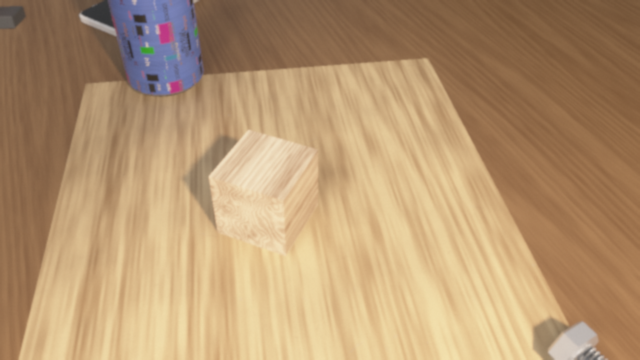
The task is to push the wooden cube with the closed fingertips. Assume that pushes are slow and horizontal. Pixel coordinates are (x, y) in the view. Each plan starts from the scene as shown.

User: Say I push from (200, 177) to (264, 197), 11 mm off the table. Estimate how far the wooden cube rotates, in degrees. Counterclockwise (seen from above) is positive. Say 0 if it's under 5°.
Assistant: -36

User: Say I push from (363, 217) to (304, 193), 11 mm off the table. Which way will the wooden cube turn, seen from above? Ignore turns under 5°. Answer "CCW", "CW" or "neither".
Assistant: CCW

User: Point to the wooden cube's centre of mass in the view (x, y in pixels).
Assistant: (267, 191)

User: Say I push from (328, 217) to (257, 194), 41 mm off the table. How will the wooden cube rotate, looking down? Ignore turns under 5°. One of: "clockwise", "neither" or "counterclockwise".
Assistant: clockwise

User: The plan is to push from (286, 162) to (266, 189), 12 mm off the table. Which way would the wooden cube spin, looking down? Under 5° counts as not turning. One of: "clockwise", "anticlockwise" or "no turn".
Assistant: anticlockwise

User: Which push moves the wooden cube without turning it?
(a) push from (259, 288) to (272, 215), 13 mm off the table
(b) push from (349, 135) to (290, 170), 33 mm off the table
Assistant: (b)
